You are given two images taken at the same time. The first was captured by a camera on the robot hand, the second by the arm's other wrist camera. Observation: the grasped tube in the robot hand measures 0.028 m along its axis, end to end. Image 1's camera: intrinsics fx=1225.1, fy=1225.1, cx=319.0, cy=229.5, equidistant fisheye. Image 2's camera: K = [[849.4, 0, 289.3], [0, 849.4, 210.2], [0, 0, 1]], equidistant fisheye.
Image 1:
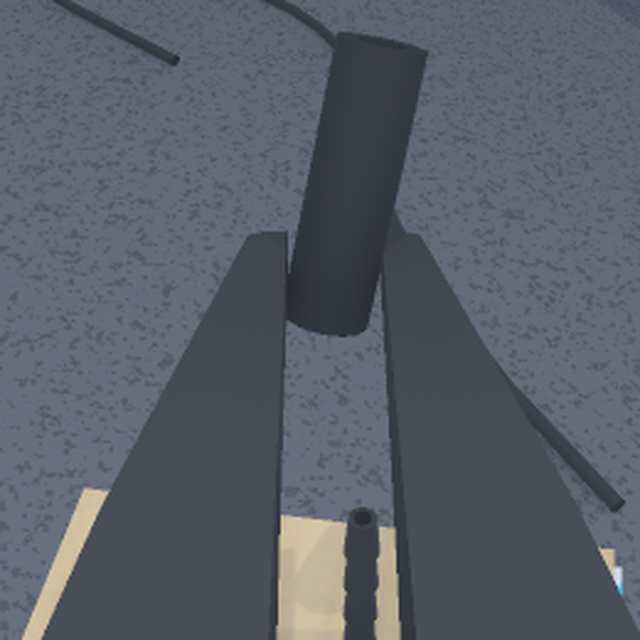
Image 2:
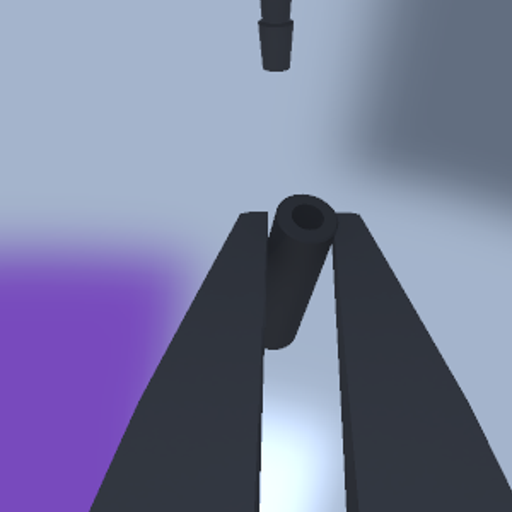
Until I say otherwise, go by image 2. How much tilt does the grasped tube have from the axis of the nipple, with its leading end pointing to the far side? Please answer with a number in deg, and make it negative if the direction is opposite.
-19

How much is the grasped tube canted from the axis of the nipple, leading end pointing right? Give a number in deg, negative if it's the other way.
12

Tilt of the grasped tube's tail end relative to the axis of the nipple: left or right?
left

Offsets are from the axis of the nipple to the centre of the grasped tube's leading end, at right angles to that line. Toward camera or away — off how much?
5 mm away from the camera.

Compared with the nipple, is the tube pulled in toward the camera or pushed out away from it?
Pushed out
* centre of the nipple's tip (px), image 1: (362, 518)
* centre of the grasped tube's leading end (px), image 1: (324, 319)
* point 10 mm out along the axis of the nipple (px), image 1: (364, 455)
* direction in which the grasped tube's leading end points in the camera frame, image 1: [-0.19, 0.94, 0.28]
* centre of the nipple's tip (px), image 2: (276, 67)
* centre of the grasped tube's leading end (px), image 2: (307, 216)
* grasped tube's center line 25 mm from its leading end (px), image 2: (274, 315)
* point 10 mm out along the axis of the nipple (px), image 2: (277, 141)
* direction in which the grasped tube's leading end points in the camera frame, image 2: [0.20, -0.64, -0.74]
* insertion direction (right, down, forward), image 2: [0.00, -0.86, -0.51]
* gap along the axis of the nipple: 24 mm
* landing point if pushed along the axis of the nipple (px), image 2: (309, 52)
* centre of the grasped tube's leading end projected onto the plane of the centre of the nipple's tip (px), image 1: (325, 483)

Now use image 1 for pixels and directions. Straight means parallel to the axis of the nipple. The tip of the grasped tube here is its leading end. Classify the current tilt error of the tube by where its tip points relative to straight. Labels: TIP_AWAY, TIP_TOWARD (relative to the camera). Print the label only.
TIP_TOWARD

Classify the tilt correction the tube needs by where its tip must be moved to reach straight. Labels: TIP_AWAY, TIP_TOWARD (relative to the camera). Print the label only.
TIP_AWAY
